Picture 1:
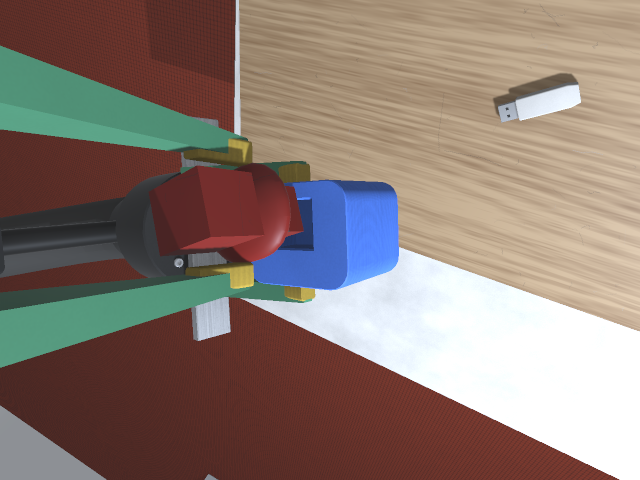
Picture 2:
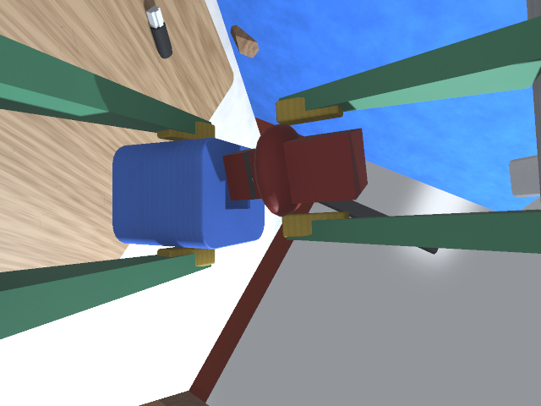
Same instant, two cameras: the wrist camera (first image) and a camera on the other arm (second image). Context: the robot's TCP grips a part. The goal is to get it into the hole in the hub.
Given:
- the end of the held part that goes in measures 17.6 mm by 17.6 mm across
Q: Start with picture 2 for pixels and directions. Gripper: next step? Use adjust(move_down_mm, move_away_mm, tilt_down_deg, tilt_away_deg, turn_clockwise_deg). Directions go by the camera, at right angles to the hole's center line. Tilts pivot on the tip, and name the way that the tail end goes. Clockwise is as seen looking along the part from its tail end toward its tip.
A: adjust(4.0, 2.9, 3, 0, 15)

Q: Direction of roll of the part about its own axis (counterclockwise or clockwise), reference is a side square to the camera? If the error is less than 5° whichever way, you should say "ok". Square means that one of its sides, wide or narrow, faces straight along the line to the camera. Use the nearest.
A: counterclockwise

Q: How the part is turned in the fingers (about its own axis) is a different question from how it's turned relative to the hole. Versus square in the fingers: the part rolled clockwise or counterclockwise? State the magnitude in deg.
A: 15° counterclockwise

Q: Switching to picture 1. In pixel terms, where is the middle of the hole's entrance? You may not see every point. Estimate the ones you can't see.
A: (291, 224)

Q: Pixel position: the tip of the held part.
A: (283, 215)

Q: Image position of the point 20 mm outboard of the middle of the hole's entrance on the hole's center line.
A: (256, 228)

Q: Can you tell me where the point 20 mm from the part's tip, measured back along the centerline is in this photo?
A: (246, 214)

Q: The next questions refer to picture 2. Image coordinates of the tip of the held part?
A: (237, 174)

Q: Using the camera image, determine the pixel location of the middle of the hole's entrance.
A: (238, 184)

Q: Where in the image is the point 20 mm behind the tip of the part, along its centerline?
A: (282, 169)

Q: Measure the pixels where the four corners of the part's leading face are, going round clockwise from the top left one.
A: (222, 156), (242, 151), (249, 189), (230, 199)

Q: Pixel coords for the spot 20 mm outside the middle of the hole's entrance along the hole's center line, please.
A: (283, 183)

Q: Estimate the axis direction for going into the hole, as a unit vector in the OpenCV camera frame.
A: [-0.91, 0.00, 0.42]

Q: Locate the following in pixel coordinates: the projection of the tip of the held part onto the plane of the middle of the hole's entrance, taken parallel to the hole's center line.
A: (234, 174)

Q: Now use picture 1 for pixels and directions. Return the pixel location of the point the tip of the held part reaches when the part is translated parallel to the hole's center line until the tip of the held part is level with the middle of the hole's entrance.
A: (285, 215)

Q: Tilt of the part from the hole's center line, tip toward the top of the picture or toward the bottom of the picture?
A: down

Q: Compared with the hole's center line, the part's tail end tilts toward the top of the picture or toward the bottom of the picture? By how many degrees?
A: 3° up
